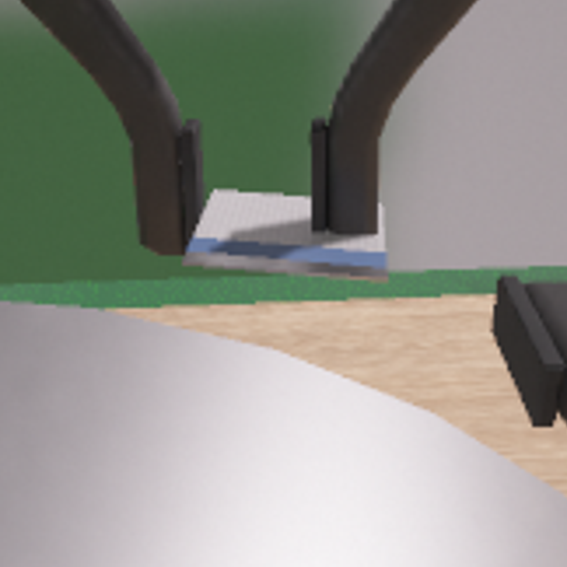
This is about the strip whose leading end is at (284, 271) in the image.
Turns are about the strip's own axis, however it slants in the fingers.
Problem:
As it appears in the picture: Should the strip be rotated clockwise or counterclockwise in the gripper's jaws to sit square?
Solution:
counterclockwise
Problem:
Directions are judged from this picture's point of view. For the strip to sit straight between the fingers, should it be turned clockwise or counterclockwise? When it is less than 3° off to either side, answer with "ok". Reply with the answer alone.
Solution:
counterclockwise
